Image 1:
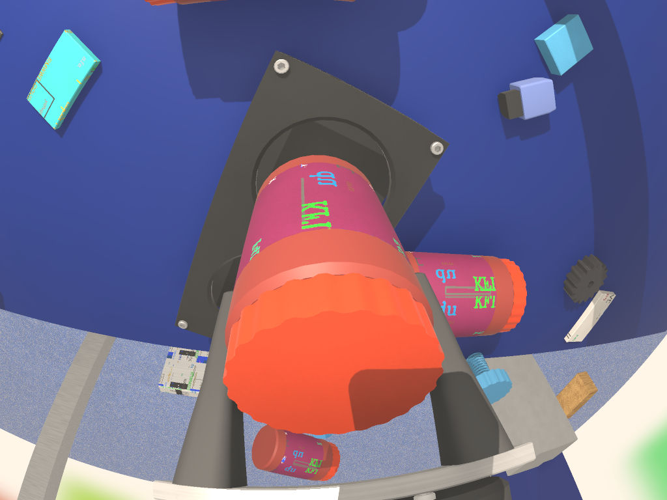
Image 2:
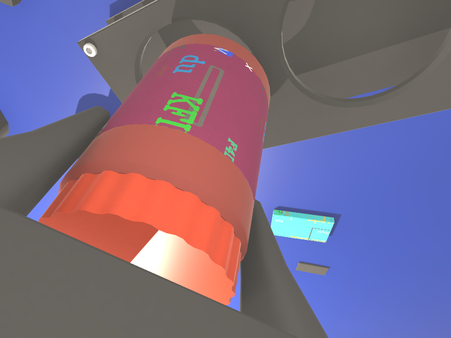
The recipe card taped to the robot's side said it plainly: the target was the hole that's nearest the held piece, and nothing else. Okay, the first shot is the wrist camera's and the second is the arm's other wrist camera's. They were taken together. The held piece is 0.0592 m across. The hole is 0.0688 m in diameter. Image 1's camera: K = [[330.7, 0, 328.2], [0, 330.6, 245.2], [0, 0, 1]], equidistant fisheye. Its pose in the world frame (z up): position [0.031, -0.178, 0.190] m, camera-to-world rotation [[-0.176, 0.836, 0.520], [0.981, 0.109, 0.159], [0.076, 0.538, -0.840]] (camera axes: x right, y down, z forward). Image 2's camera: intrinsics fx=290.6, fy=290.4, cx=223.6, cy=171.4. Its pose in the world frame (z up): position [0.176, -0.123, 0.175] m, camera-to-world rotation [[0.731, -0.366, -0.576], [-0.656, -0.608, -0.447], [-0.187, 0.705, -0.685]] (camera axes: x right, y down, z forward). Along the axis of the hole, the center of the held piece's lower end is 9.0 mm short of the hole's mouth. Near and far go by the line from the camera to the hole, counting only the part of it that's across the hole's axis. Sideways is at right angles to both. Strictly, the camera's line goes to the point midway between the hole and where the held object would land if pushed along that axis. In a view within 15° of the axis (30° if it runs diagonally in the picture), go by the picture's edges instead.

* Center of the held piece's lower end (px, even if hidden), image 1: (316, 212)
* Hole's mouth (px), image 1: (324, 189)
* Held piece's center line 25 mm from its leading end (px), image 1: (319, 239)
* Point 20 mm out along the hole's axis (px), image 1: (327, 206)
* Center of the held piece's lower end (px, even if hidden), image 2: (211, 93)
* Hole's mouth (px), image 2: (199, 89)
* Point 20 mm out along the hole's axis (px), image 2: (189, 109)
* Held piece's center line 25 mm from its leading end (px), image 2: (199, 121)
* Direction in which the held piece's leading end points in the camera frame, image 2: [0.19, -0.70, 0.69]
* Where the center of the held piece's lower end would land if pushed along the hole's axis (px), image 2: (215, 84)
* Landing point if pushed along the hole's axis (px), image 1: (315, 204)
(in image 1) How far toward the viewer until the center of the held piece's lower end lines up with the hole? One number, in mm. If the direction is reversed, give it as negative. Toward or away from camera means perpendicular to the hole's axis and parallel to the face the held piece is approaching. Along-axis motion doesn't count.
8
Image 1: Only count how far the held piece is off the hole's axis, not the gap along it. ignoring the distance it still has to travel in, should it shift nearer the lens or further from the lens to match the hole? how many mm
nearer the lens, 8 mm
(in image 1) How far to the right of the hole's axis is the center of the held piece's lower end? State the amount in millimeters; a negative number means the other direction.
-5
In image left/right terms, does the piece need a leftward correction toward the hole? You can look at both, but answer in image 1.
No
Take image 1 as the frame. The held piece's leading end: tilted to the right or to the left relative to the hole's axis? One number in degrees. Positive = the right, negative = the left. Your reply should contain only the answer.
0
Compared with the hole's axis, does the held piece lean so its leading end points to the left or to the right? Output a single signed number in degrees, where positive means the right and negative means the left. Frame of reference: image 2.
0
